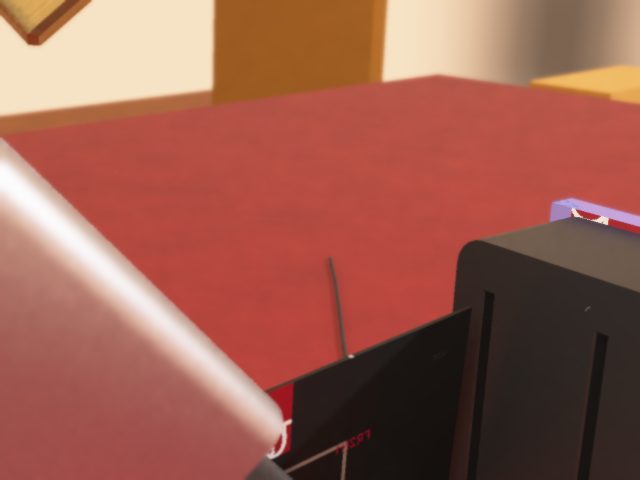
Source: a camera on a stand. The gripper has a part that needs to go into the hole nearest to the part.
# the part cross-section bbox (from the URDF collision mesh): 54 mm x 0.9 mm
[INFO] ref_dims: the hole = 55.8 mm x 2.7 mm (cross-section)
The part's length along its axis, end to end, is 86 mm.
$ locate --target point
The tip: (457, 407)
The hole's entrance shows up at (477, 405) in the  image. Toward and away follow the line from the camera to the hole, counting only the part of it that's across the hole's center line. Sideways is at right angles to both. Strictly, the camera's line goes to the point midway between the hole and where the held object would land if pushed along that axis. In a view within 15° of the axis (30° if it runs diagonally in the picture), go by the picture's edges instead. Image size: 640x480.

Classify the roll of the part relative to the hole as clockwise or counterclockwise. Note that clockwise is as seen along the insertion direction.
clockwise
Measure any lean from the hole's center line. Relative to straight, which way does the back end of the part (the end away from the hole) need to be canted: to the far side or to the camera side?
Camera side
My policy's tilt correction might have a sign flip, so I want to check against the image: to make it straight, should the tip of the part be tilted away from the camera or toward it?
The tip should be tilted away from the camera.
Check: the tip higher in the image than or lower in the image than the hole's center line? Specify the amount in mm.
higher, 1.2 mm
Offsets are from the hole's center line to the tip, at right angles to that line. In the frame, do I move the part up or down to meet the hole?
down
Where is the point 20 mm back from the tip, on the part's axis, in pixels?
(395, 439)
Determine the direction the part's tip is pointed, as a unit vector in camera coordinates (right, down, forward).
[0.76, -0.24, 0.60]
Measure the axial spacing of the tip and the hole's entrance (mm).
5.8 mm
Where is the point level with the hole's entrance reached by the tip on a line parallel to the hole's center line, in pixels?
(473, 401)
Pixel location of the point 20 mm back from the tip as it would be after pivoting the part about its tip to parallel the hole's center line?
(395, 432)
